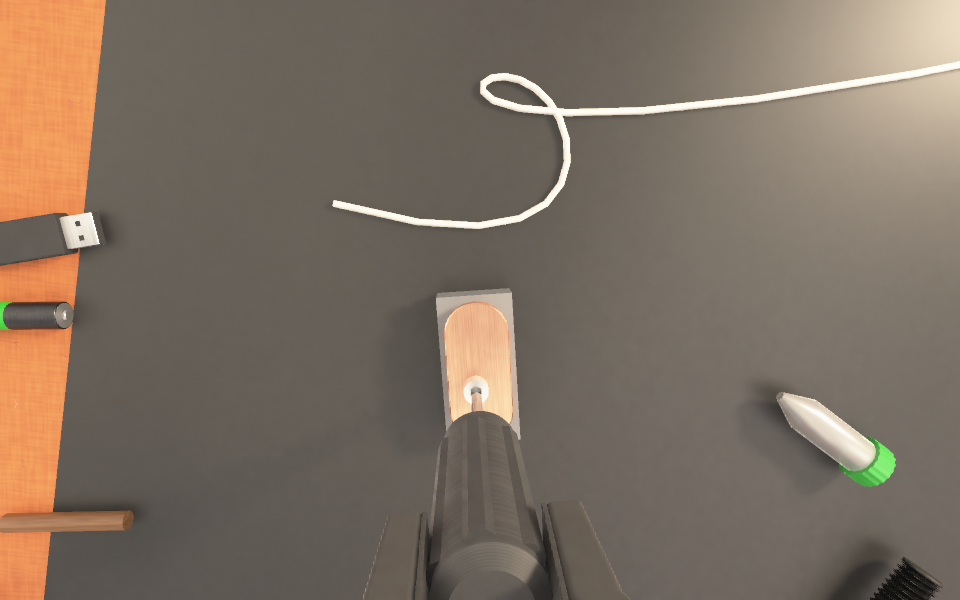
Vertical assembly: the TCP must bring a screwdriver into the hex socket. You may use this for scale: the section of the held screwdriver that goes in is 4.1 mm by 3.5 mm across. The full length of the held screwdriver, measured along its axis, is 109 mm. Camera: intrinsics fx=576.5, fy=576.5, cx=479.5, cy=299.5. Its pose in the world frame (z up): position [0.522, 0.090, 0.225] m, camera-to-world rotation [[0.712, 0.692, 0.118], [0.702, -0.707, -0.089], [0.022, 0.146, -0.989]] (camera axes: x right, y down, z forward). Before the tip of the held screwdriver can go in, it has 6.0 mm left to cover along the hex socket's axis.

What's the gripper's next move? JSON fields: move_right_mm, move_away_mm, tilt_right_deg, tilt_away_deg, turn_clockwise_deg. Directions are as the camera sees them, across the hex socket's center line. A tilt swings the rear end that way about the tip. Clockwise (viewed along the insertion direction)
{"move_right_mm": -0.1, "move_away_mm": 0.1, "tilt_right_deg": 0, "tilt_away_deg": 0, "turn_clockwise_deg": 0}

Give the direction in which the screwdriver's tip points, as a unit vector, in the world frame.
[-0.01, 0.00, -1.00]

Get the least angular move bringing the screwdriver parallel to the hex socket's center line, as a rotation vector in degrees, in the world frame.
[0, 0, 0]

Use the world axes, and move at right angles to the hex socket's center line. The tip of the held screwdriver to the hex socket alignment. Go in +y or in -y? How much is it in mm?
0.1 mm -y
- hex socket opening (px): (476, 392)
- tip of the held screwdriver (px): (476, 397)
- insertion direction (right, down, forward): [-0.02, -0.15, 0.99]
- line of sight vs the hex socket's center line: 18°
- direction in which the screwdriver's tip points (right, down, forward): [-0.03, -0.15, 0.99]
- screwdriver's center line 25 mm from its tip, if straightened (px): (477, 423)
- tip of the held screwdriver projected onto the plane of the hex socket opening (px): (476, 392)
